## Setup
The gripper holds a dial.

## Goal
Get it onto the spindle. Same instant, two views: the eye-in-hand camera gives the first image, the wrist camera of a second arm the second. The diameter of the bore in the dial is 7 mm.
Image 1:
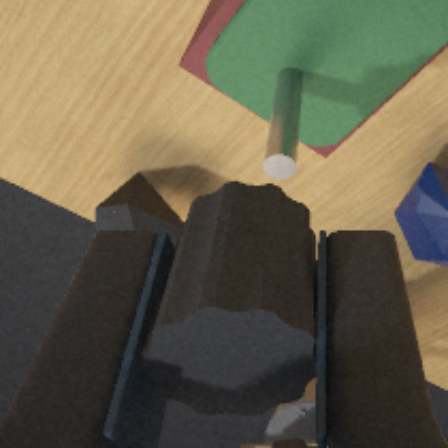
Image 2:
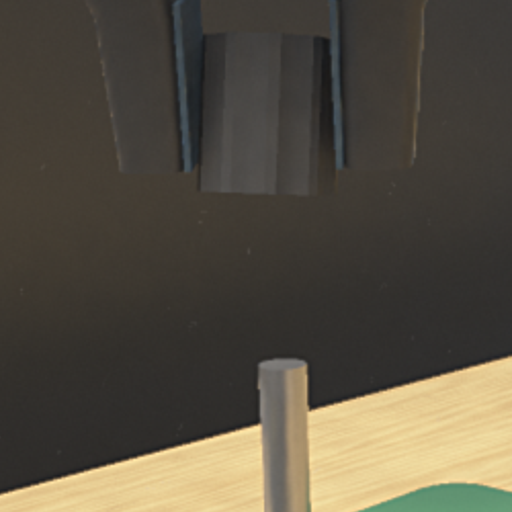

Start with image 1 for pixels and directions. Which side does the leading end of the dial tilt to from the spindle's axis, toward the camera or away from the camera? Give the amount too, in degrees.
away, 8°

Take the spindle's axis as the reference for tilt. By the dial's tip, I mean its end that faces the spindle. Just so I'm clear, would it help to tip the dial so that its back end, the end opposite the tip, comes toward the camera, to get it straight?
No

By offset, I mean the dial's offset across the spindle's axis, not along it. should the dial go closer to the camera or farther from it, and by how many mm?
farther from the camera, 6.6 mm

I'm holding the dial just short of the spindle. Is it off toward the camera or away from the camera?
It's off toward the camera.
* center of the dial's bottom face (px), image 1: [249, 234]
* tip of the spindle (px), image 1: [279, 167]
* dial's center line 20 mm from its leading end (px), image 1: [235, 349]
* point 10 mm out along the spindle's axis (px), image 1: [275, 203]
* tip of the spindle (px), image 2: [282, 364]
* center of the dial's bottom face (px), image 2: [266, 193]
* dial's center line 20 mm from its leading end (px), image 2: [271, 54]
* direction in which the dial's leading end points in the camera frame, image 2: [-0.04, 1.00, 0.02]
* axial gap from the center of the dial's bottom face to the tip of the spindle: 23.5 mm
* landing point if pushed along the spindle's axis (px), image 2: [272, 353]
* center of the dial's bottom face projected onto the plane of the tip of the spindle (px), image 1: [265, 139]

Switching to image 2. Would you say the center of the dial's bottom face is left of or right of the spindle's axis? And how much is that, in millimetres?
left, 1.4 mm
